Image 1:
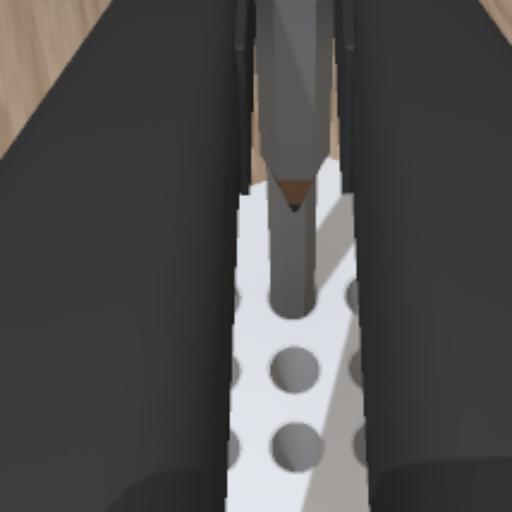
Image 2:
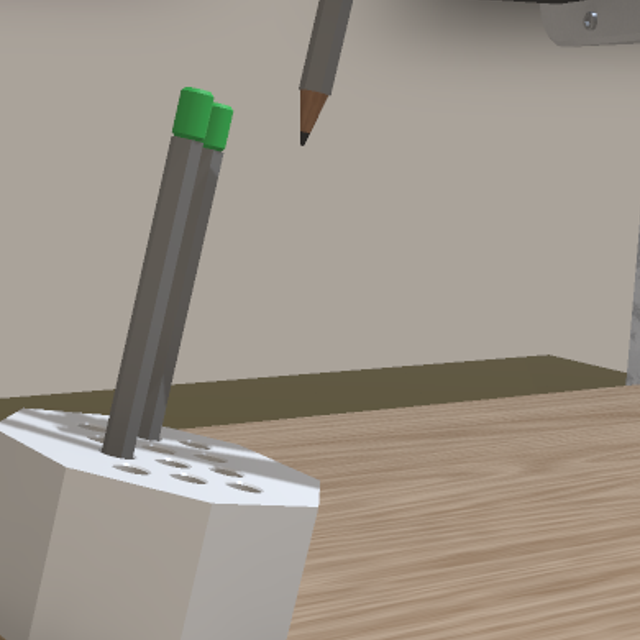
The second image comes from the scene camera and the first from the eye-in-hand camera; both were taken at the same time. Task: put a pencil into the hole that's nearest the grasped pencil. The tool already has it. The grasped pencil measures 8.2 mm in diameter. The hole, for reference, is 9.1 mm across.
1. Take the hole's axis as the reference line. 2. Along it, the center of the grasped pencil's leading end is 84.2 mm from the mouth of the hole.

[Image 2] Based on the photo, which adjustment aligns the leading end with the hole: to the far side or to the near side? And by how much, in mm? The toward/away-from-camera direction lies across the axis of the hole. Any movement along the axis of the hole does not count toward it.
0 mm
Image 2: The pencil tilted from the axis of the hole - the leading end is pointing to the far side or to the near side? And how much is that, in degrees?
0°
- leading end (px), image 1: (294, 209)
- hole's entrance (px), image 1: (296, 445)
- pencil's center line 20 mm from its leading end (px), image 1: (294, 123)
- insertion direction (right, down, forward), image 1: [0.01, 0.59, 0.81]
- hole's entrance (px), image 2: (226, 471)
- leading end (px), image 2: (302, 145)
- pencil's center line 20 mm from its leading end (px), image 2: (320, 65)
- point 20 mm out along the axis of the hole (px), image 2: (243, 395)
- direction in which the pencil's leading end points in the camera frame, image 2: [-0.22, 0.97, 0.11]
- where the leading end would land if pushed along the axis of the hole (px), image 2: (226, 471)
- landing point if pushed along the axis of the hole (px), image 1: (296, 446)
